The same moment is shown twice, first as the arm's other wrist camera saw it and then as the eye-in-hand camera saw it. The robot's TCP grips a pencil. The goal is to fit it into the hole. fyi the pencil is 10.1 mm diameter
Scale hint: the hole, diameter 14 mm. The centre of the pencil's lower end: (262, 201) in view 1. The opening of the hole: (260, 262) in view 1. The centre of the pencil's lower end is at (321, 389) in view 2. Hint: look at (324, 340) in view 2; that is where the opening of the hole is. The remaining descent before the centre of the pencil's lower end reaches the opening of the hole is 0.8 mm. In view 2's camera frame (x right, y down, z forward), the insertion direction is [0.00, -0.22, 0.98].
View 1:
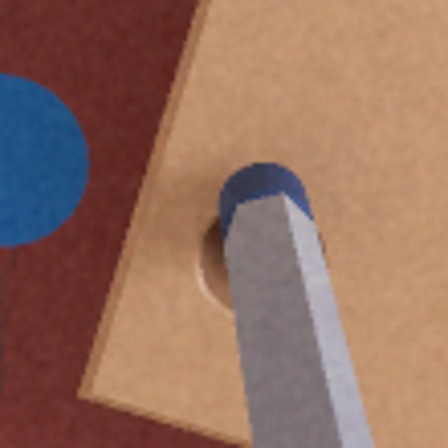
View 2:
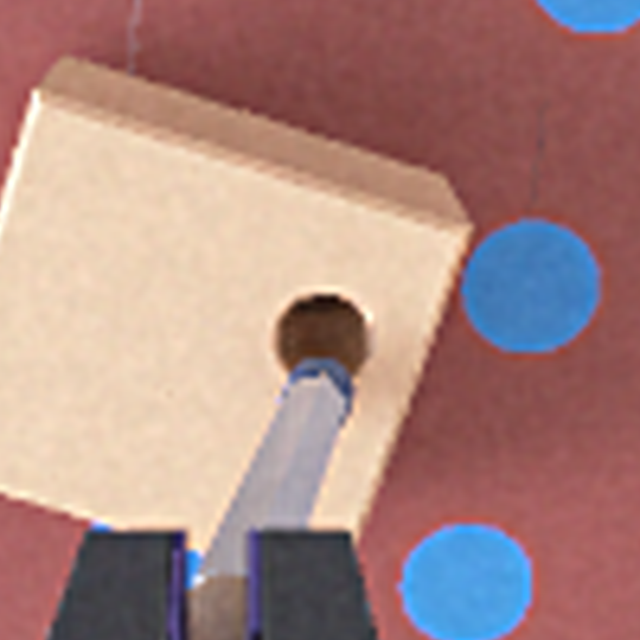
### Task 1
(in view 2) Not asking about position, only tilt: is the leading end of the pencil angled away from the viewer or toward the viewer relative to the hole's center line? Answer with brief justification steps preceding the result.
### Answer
Leading end at (321, 389)
50 mm back along its center line: (279, 493)
If it were straight, that would be at (338, 534)
The difference has a component of 45.5 px toward the viewer
At about 7.96 px/mm, that's 45.5 / 7.96 = 5.7 mm
Its back end leans asin(5.7 / 50) = 7° that way, so its leading end points away from the viewer
Answer: Away
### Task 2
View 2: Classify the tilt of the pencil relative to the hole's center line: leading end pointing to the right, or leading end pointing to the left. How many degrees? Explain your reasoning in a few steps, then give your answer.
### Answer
Leading end at (321, 389)
50 mm back along its center line: (279, 493)
If it were straight, that would be at (338, 534)
The difference has a component of 53.0 px to the left
At about 8.55 px/mm, that's 53.0 / 8.55 = 6.2 mm
Its back end leans asin(6.2 / 50) = 7° that way, so its leading end points to the right
Answer: 7° right
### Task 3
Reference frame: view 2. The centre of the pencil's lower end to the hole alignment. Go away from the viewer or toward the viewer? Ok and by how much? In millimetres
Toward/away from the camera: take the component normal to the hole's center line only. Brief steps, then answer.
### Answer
View 2: leading end at (321, 389), hole at (324, 340)
View 1: leading end at (262, 201), hole at (260, 262)
Let g be the gap along the axis, d the offset away from view 2's camera, and s the offset to the right in view 2
s ≈ -1.3 mm
In view 2 it looks 7.1 mm out along the axis: 0.31 g + 0.95 d + 0.01 s = 7.1
In view 1 it looks -6.7 mm out along the axis: 0.29 g - 0.89 d + 0.35 s = -6.7
Solving: g = 0.7 mm, d = 7.3 mm
Answer: 7.3 mm toward
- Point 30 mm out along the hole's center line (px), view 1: (239, 348)
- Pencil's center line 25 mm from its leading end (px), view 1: (280, 287)
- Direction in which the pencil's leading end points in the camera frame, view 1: [-0.14, -0.31, 0.94]
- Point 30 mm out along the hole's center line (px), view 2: (333, 412)
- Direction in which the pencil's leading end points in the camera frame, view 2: [0.14, -0.12, 0.98]
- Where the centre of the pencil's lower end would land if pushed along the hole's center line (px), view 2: (320, 387)
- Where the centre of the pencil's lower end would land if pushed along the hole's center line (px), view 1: (262, 199)
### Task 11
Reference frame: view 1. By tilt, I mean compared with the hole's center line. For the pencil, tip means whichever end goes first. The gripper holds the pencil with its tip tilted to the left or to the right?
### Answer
The tip is tilted to the left.
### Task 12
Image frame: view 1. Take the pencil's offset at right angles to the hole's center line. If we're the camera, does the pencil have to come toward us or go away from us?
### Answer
away from us
